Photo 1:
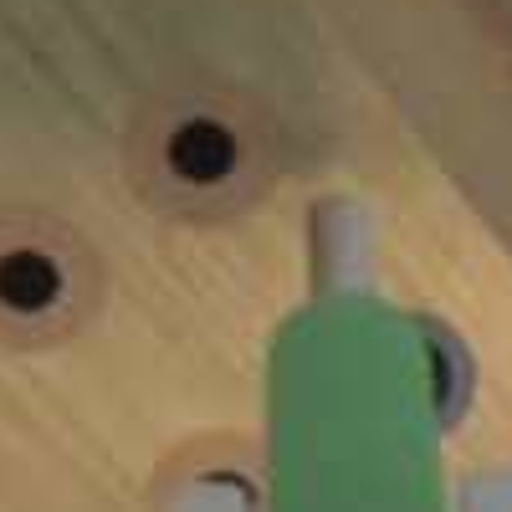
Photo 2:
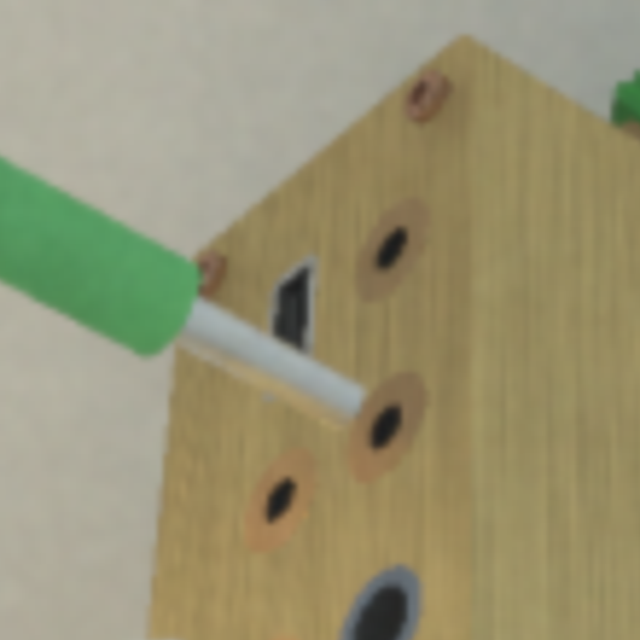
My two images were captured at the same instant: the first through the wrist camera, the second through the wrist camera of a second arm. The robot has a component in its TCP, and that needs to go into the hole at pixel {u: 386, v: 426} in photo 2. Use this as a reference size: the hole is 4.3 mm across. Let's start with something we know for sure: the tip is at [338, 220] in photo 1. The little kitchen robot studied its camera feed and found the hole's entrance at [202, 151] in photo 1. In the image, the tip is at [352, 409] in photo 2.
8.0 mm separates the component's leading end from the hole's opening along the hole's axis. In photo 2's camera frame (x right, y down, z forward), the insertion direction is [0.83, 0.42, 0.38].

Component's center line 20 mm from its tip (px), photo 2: [145, 297]
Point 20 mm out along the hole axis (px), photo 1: [192, 293]
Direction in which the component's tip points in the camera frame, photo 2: [0.83, 0.42, 0.38]
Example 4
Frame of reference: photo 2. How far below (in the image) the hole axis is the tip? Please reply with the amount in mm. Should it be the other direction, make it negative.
0.1
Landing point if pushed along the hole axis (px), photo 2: [430, 451]
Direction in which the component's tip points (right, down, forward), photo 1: [0.00, -0.41, 0.91]
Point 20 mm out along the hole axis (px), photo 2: [191, 321]
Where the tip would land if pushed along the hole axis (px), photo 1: [334, 168]
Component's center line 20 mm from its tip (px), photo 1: [347, 382]
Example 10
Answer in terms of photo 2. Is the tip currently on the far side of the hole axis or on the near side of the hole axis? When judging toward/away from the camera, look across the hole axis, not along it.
Near side
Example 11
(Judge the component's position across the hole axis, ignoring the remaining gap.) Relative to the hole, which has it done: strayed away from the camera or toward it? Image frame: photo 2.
toward
